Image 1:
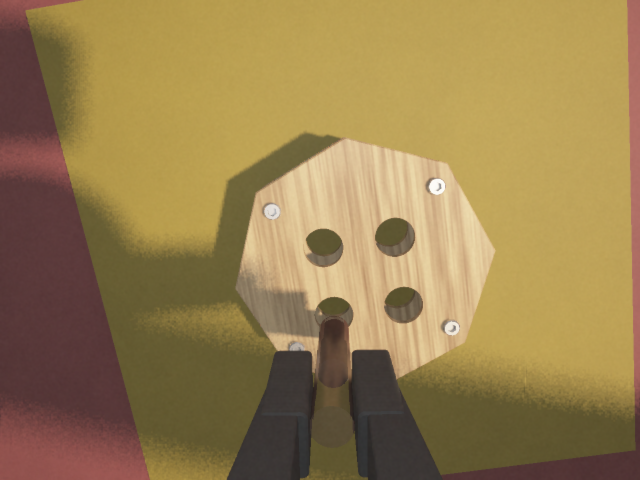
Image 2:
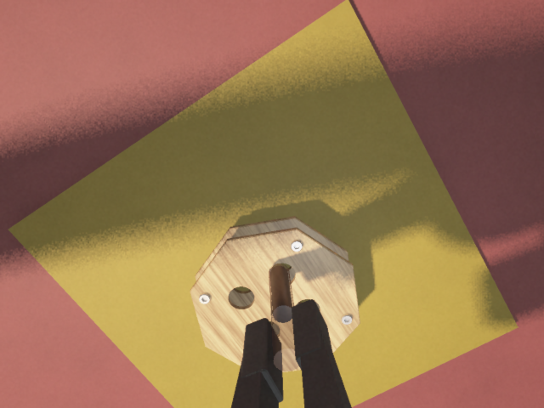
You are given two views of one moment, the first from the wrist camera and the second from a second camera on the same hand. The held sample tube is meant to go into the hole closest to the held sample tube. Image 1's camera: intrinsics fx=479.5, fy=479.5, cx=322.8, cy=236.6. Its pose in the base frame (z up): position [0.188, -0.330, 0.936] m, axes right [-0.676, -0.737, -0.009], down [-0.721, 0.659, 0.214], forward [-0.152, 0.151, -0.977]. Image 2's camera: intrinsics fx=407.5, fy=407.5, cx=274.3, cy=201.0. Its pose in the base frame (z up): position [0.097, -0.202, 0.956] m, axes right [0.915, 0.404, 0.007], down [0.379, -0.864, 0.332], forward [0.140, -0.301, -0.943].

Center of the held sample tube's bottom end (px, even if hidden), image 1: (334, 328)
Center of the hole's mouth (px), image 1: (334, 315)
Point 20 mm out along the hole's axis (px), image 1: (334, 340)
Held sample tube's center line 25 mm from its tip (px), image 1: (333, 361)
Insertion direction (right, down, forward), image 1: [0.01, -0.21, 0.98]
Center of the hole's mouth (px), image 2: (282, 275)
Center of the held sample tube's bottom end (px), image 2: (278, 271)
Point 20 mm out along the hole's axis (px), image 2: (283, 298)
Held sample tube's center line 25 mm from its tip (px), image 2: (282, 302)
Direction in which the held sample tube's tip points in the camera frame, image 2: [-0.04, -0.36, 0.93]
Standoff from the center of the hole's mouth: 2.6 mm
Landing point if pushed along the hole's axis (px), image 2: (278, 268)
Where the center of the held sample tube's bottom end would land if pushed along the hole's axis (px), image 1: (334, 325)
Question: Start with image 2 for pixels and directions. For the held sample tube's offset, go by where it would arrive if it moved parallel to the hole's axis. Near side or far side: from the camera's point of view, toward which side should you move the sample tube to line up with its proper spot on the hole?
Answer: Far side
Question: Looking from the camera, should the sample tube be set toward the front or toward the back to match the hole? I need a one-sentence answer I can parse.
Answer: It should be set toward the back.
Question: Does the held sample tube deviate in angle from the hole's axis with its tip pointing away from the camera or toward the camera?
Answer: Toward
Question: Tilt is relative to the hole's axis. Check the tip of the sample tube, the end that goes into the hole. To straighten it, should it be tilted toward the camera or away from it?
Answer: Away from it
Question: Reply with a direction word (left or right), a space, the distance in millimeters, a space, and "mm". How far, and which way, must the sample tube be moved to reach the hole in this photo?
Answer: right 1.4 mm
